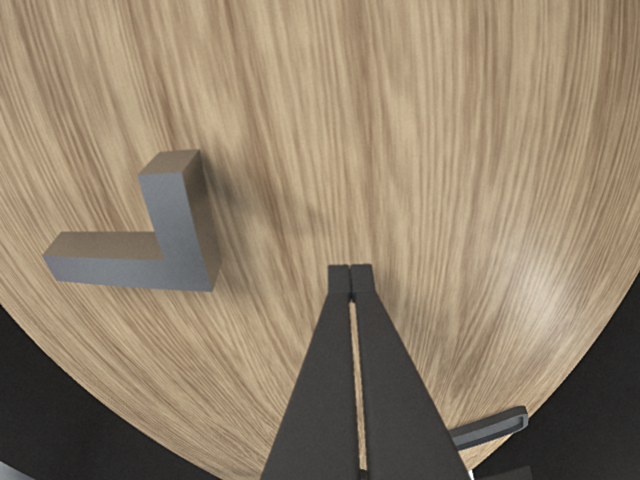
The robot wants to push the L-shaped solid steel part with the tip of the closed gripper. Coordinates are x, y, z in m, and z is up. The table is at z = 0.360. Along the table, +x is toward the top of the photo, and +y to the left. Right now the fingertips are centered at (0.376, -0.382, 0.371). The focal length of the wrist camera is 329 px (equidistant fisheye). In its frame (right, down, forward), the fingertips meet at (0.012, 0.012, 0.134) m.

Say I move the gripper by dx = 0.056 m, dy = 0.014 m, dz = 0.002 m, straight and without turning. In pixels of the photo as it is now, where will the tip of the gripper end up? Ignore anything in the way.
(315, 142)

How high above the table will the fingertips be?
0.013 m

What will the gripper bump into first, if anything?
Nothing
